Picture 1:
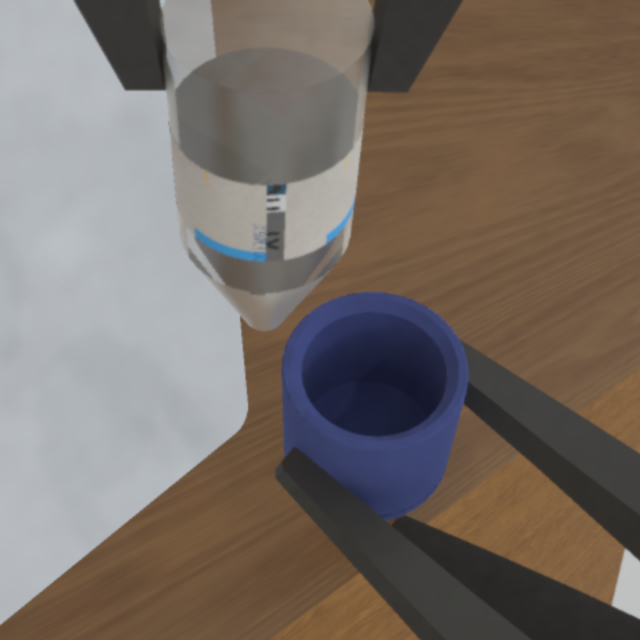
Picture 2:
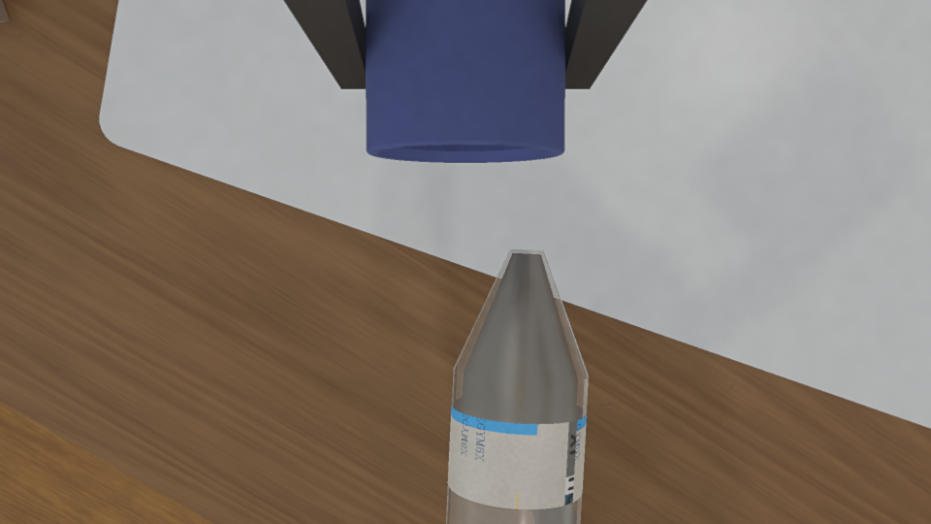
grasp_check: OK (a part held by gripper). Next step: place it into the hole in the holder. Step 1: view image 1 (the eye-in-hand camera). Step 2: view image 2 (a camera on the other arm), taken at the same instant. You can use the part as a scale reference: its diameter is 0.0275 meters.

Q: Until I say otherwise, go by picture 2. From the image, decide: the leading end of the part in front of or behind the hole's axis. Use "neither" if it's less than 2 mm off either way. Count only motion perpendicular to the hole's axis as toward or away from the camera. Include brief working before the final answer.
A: Picture 2: leading end at [526, 250], hole at [465, 154]
Picture 1: leading end at [264, 315], hole at [374, 366]
Let g be the gap along the axis, d the offset away from picture 2's camera, and s the offset to the right in picture 2
s ≈ 11.8 mm
In picture 2 it looks 19.3 mm out along the axis: 1.0 g + 0.1 d = 19.3
In picture 1 it looks -20.6 mm across the axis (right is positive): -0.89 d - 0.46 s = -20.6
Solving: g = 17.6 mm, d = 17.0 mm
So: Behind

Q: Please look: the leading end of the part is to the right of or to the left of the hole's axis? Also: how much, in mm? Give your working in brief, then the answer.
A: Leading end at [526, 250], hole at [465, 154]
Gap along the axis ≈ 17.7 mm
Pushed straight in, it lands at [527, 162]
Its miss has a component of 61.5 px to the right
Scale that way ≈ 5.21 px/mm
Offset = 61.5 / 5.21 = 11.8 mm
So: Right, 11.8 mm

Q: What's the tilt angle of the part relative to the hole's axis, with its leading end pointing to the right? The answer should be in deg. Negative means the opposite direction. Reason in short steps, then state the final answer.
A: Leading end at [526, 250]
50 mm back along its center line: [514, 492]
If it were straight, that would be at [526, 492]
The difference has a component of 11.9 px to the left
At about 4.86 px/mm, that's 11.9 / 4.86 = 2.4 mm
Its tail end leans asin(2.4 / 50) = 3° that way, so its leading end points to the right
So: 3
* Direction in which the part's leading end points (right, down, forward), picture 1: [0.00, 0.55, 0.83]
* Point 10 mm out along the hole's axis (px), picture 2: [465, 209]
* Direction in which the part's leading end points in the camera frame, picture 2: [0.05, -1.00, -0.03]
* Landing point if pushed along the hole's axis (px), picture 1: [266, 366]
